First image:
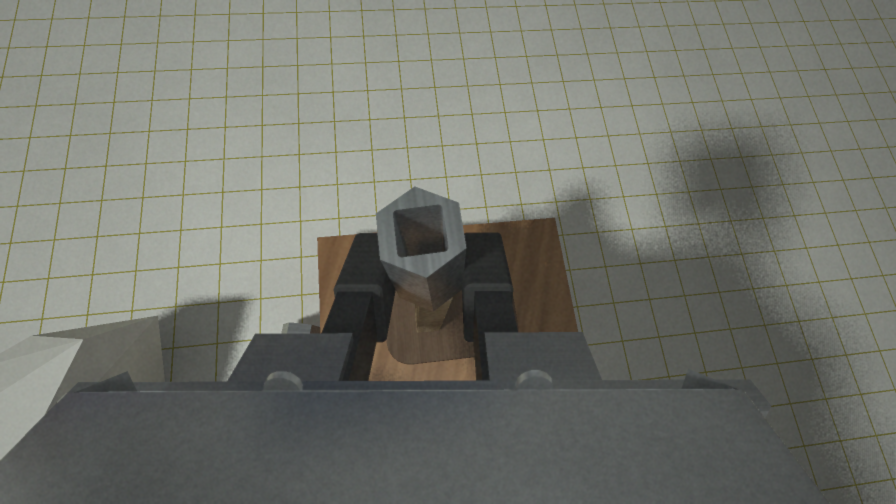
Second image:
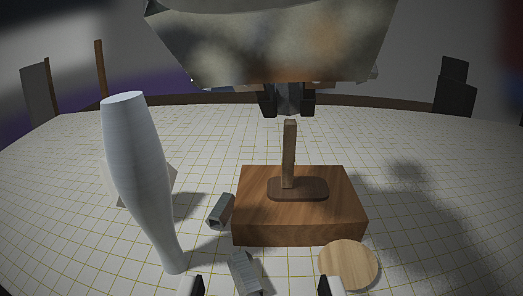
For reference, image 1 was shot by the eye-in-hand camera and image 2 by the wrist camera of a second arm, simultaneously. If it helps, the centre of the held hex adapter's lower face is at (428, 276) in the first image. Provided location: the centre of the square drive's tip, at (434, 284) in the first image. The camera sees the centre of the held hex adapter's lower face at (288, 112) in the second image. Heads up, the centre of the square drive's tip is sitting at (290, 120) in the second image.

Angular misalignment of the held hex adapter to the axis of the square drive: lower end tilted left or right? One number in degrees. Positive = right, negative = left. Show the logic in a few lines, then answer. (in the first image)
Lower end at (428, 276)
30 mm back along its center line: (421, 238)
If it were straight, that would be at (434, 238)
The difference has a component of 12.4 px left
At about 4.91 px/mm, that's 12.4 / 4.91 = 2.5 mm
Its tail end leans asin(2.5 / 30) = 5° that way, so its lower end points right
So: +5

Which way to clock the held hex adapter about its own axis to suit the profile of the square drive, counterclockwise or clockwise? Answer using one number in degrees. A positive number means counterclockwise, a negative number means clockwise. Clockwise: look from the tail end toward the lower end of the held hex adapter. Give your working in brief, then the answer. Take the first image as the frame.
Across its lower end, its midline runs from (398, 280) to (459, 272)
Matched to the square drive, that would run from (398, 280) to (459, 273)
So it's rolled about 1° counterclockwise
So: -1

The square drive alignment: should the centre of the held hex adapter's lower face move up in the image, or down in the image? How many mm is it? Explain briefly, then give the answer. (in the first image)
Lower end at (428, 276), square drive at (434, 284)
Gap along the axis ≈ 6.0 mm
Pushed straight on, it lands at (428, 282)
Its miss has a component of 1.9 px up in the image
Scale that way ≈ 3.47 px/mm
Offset = 1.9 / 3.47 = 0.5 mm
So: 0.5 mm down

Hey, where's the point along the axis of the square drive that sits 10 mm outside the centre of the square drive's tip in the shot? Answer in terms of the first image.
(436, 275)

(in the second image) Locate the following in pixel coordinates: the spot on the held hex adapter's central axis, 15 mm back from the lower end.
(287, 92)

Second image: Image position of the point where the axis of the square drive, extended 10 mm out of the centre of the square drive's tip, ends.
(291, 107)

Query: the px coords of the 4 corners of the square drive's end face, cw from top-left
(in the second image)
(284, 118), (295, 118), (296, 122), (285, 122)

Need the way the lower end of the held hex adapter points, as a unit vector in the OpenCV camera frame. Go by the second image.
[0.09, 0.89, 0.44]

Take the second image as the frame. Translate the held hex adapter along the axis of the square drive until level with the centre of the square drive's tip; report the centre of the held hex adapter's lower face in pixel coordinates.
(288, 119)

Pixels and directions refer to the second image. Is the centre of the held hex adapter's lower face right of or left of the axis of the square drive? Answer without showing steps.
left

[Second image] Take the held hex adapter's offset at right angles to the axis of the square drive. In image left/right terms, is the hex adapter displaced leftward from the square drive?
Yes
